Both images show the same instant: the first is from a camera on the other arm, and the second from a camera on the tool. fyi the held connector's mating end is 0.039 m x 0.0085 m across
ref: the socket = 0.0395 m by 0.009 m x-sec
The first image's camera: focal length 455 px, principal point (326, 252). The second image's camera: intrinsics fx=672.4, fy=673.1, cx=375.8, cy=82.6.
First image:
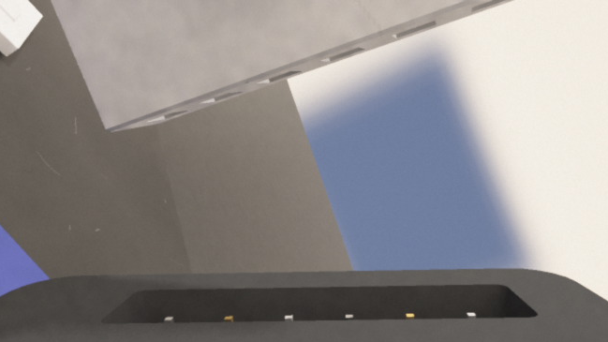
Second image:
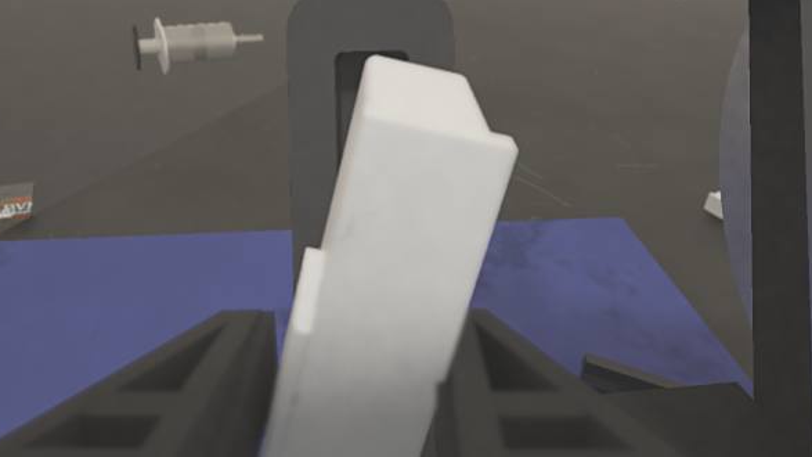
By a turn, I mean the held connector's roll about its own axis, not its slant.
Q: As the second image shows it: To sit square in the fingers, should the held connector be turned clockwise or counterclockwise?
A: Counterclockwise
